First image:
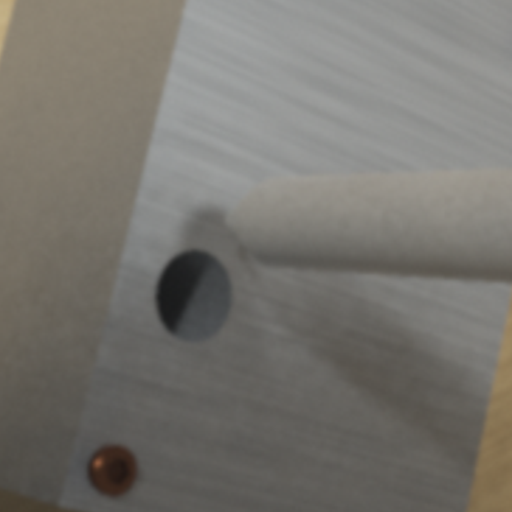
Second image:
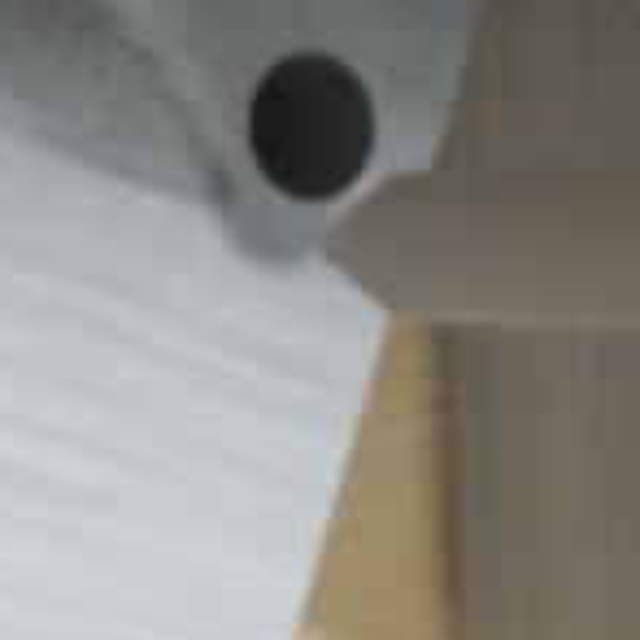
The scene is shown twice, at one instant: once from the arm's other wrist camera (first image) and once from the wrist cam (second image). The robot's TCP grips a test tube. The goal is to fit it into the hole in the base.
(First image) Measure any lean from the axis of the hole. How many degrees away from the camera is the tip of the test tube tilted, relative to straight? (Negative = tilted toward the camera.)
4°
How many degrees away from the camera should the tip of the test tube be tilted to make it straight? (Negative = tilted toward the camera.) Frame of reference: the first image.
-4°
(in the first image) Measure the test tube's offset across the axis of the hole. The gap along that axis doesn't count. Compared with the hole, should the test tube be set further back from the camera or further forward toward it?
Further forward
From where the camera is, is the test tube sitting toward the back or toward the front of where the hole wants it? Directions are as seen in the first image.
back
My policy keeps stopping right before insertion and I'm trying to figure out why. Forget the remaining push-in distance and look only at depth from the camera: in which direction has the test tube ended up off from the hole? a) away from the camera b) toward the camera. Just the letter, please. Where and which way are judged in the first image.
a
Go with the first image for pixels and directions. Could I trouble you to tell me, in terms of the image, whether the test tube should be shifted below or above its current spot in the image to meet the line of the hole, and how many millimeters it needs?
Below, 9.1 mm
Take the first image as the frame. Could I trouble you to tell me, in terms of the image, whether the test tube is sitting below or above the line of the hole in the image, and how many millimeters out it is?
Above, 9.1 mm
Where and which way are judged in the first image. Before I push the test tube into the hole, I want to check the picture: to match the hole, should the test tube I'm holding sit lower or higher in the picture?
lower
